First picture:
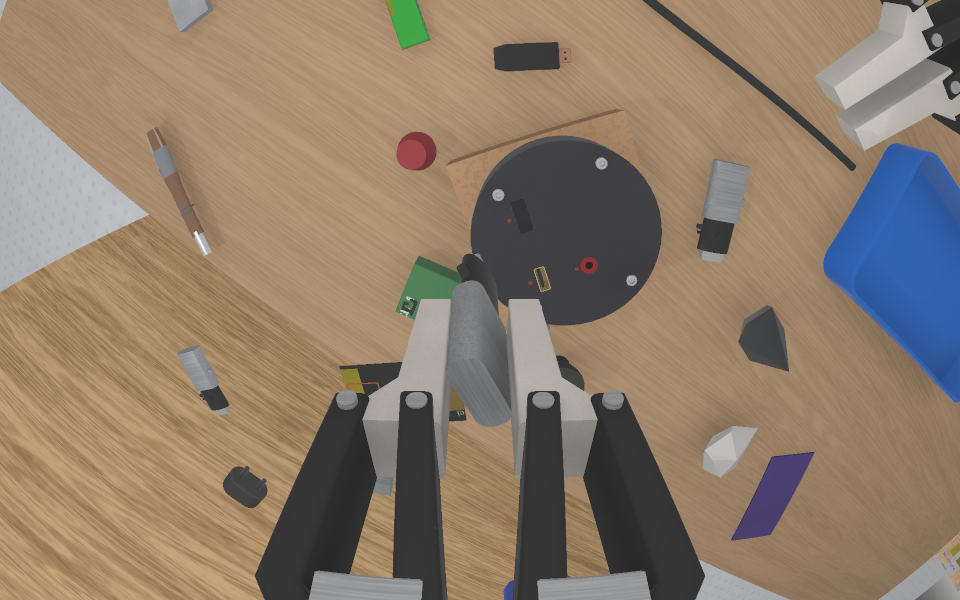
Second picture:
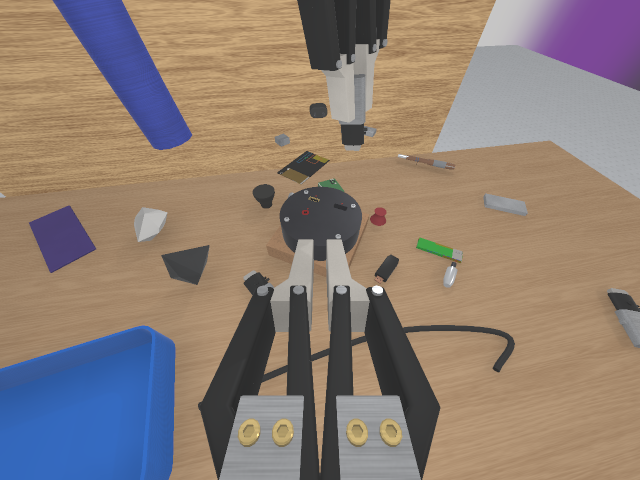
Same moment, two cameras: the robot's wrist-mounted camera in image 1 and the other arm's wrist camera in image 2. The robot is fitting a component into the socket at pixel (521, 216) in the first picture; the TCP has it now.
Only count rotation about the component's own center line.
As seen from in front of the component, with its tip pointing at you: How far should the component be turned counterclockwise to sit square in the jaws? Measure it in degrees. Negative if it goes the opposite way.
24
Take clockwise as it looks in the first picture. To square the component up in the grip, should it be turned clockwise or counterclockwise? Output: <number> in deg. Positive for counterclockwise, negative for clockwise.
-24
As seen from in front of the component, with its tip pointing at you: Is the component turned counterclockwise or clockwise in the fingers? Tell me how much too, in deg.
24° clockwise
